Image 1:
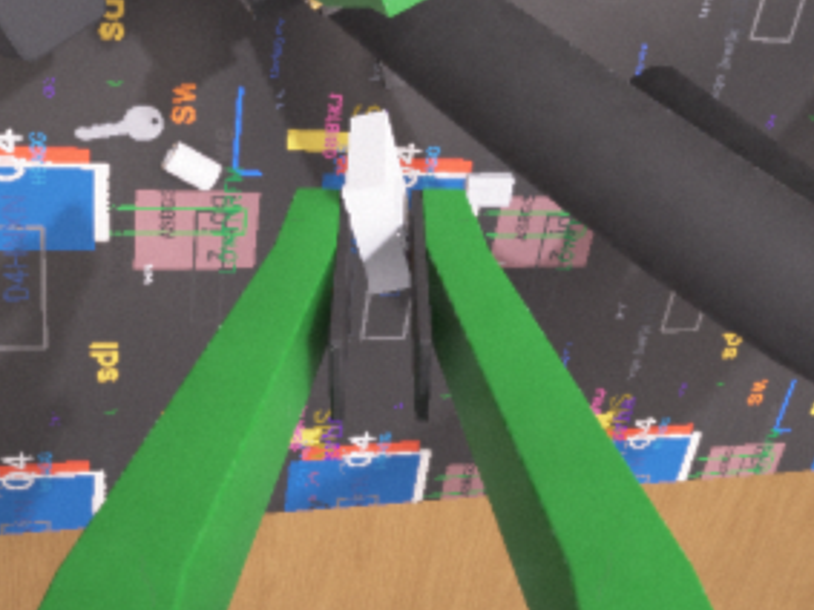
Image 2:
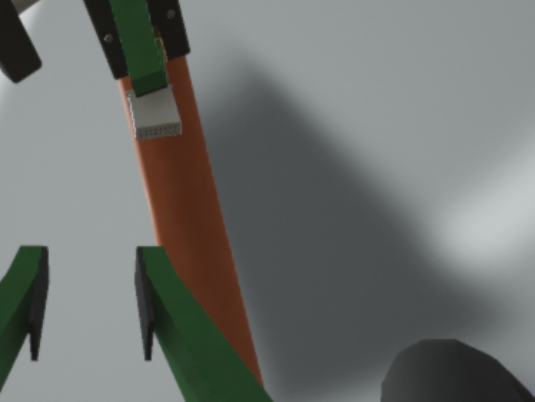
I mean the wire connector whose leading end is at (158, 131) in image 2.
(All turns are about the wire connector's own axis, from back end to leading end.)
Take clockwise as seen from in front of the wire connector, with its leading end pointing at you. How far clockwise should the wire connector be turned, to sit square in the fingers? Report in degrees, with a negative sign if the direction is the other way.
-13

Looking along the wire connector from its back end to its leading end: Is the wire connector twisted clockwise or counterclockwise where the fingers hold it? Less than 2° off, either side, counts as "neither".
Counterclockwise

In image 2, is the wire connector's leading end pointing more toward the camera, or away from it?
Toward

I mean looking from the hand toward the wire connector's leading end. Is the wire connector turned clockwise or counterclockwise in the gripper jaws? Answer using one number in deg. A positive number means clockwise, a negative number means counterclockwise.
-13
